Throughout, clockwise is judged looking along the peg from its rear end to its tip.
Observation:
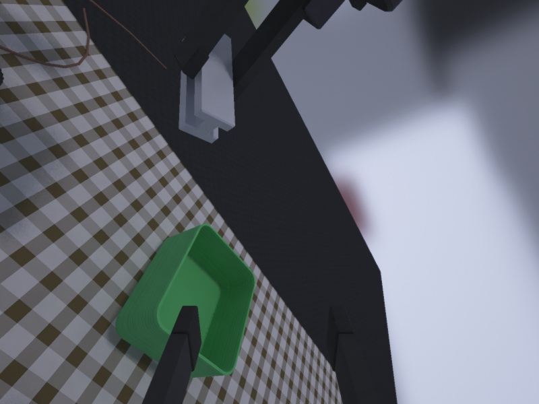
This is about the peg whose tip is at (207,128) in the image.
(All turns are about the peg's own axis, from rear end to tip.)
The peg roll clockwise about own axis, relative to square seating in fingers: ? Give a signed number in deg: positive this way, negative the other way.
6
